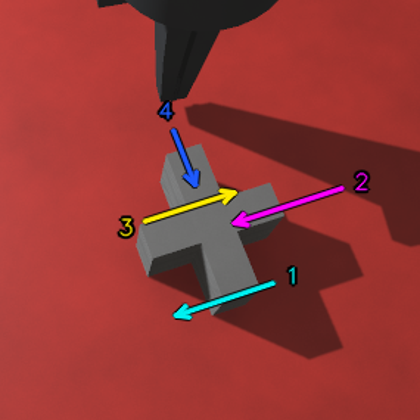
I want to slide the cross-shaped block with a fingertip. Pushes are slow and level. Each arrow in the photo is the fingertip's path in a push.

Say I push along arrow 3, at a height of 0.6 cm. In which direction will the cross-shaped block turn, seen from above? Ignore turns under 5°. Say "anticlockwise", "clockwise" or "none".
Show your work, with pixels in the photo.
The push goes from [145, 221] to [234, 192].
In the photo, it goes mostly right.
The center of mass is at [206, 231]. Projected to the push's height, it's at [203, 238].
The push's line passes above the center of mass.
Pushing right, above the center of mass, turns it clockwise.
Answer: clockwise
